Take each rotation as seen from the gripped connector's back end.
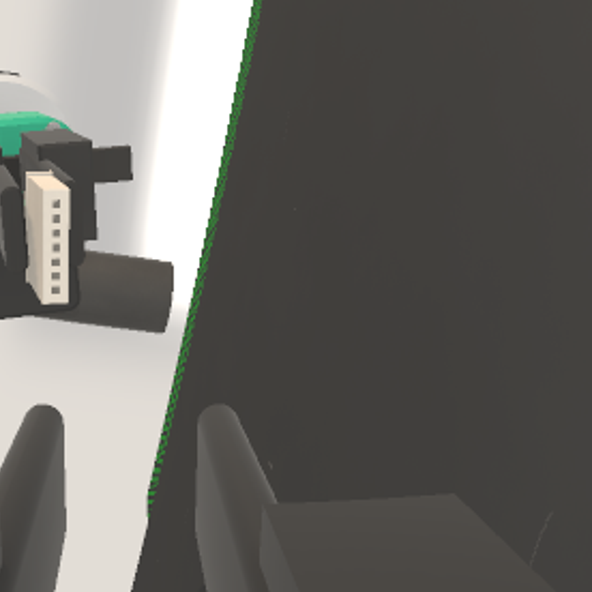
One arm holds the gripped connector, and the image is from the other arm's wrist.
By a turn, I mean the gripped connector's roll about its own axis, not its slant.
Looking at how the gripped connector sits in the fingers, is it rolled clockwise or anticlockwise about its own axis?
anticlockwise
